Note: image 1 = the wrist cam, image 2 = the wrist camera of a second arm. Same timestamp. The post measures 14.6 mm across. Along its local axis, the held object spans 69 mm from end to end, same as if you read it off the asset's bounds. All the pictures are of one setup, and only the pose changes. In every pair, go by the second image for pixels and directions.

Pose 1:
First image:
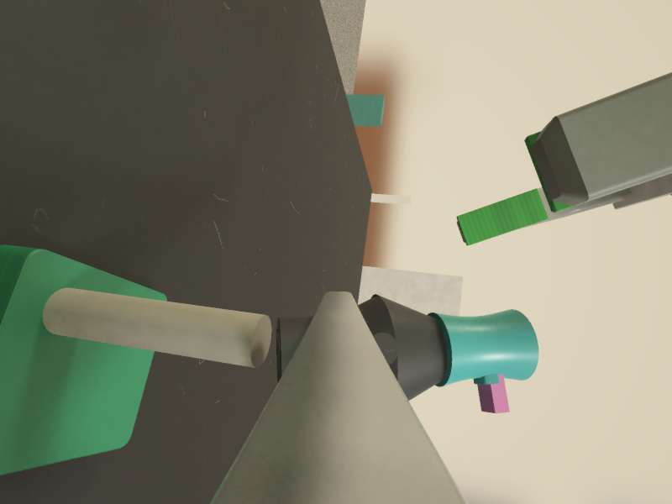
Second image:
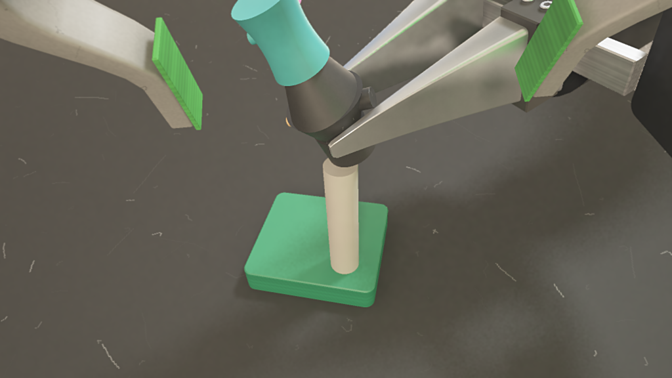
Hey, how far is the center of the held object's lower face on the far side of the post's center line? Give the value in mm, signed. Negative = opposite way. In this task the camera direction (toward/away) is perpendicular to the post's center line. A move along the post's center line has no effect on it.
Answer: +2.9
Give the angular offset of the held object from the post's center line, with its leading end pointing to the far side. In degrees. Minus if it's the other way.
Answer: +9
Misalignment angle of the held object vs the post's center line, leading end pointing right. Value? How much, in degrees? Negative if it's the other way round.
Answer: +22
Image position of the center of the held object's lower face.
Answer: (352, 147)
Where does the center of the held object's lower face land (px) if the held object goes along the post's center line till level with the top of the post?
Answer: (352, 160)

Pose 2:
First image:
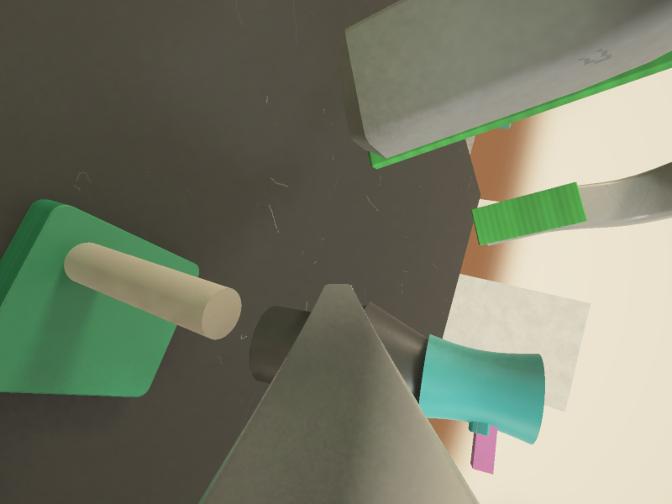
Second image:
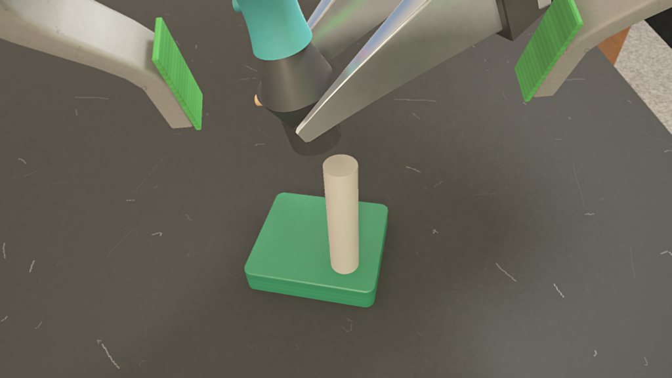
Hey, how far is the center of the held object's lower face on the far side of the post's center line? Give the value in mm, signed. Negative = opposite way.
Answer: +5.9
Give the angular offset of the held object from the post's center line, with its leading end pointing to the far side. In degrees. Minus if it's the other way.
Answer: +6
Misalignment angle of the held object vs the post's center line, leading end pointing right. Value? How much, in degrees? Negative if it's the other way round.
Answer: +11
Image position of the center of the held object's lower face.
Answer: (316, 137)
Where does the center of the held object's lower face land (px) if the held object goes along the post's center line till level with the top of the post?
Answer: (318, 157)

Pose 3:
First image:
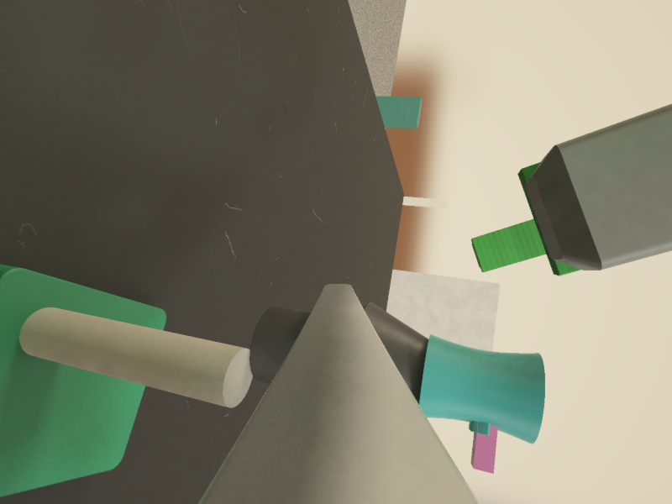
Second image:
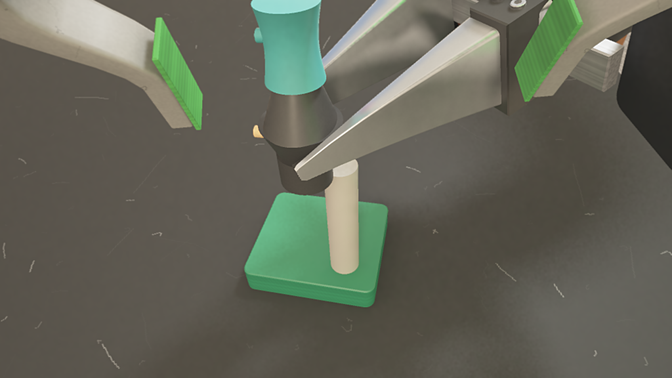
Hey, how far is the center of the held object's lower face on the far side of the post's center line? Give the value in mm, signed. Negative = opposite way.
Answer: -6.4
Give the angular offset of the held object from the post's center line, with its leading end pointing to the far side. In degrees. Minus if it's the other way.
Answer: 0
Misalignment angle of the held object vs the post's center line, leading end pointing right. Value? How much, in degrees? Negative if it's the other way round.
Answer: 0
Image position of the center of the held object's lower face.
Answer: (307, 177)
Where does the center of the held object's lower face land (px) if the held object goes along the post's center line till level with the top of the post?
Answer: (307, 178)

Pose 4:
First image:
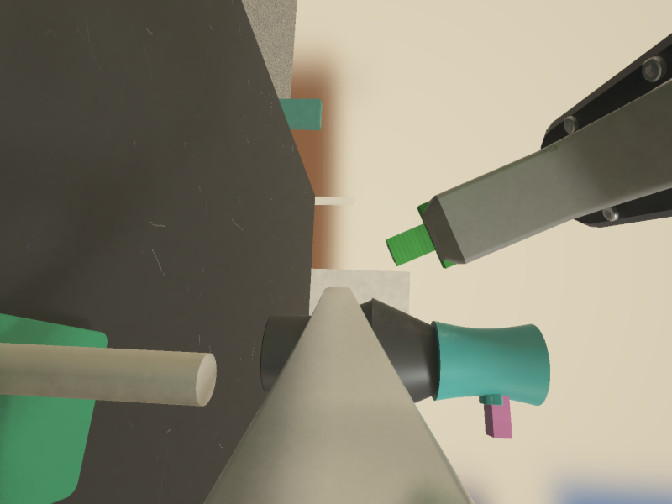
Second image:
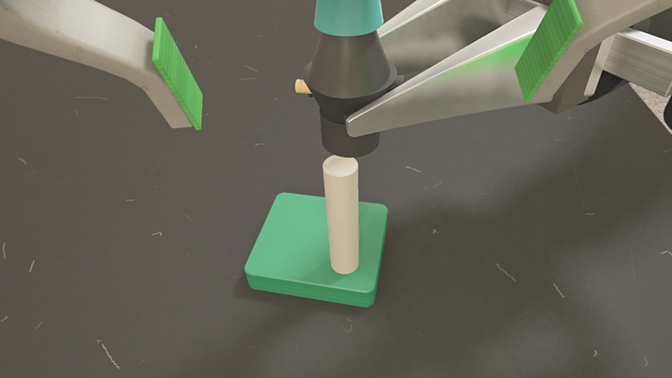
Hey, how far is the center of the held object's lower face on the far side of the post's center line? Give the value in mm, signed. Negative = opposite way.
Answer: -9.0
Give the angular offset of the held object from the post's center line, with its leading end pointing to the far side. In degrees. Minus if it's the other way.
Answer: +1
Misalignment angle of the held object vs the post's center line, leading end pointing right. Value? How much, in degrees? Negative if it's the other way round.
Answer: 0
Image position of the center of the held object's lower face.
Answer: (350, 140)
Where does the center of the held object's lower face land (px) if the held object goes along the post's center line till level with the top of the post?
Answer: (351, 179)

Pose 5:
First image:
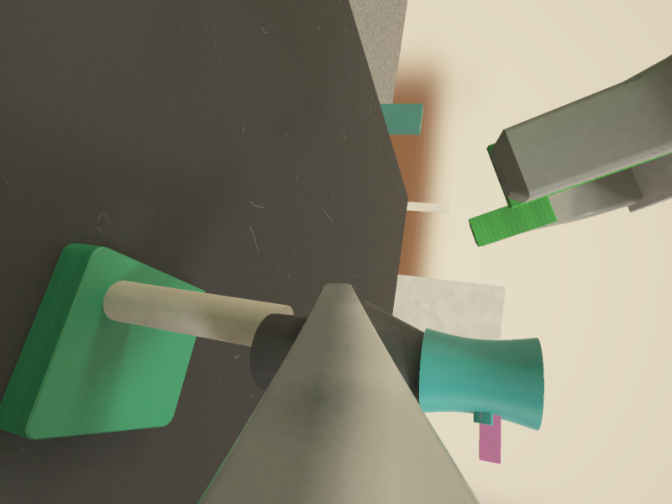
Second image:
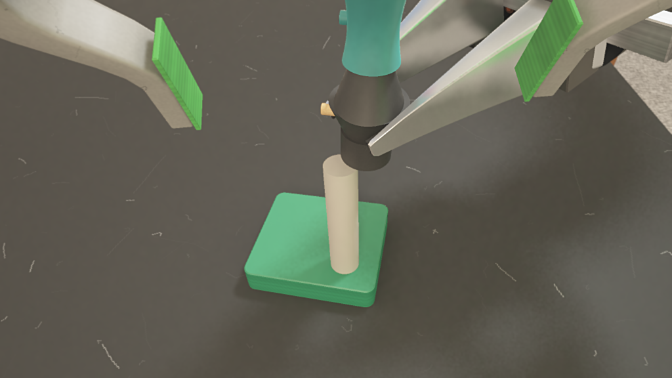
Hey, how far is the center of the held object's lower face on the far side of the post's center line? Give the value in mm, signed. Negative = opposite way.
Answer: +5.8
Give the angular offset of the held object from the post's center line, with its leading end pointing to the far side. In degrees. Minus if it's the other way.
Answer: +4
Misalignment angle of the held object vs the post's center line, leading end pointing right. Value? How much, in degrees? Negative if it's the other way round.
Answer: -2
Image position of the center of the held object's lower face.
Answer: (365, 154)
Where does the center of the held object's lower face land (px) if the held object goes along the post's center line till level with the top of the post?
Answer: (365, 156)
